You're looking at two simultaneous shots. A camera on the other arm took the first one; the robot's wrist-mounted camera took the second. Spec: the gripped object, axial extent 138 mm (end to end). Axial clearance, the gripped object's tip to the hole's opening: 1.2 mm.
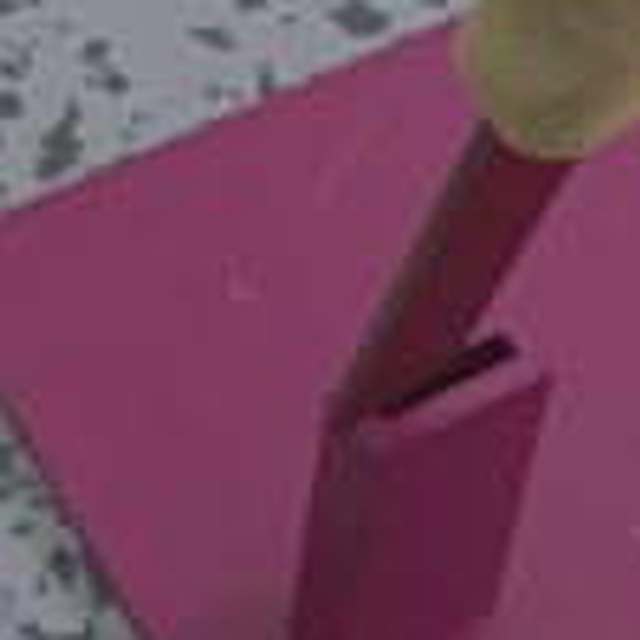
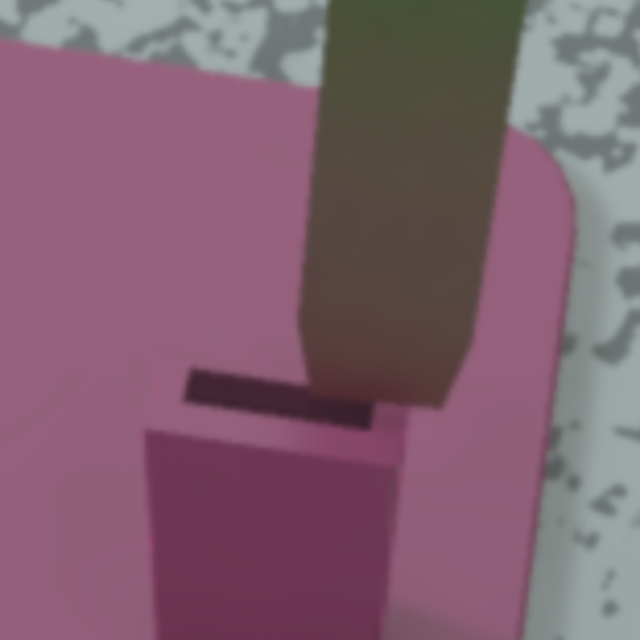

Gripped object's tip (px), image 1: (379, 407)
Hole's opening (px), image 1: (443, 375)
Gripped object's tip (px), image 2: (376, 398)
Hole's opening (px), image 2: (279, 399)
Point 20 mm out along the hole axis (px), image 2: (284, 259)
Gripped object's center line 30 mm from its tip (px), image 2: (414, 102)
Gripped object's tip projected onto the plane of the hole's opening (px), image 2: (375, 406)
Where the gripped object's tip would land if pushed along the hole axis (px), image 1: (378, 414)
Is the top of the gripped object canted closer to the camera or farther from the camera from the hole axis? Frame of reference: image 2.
Farther
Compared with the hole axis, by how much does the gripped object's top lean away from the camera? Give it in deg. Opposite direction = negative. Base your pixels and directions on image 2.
12
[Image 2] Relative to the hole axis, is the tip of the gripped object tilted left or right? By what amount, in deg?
Left, 2°
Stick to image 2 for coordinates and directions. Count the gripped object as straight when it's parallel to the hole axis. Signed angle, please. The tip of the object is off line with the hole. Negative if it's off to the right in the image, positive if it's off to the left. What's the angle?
2°
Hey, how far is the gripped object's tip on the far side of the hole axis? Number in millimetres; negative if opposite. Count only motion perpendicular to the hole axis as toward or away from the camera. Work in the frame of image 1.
-5.1
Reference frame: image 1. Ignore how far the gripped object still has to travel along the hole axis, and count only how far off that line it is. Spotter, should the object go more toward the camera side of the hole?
No
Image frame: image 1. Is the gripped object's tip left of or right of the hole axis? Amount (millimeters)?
Left, 4.7 mm
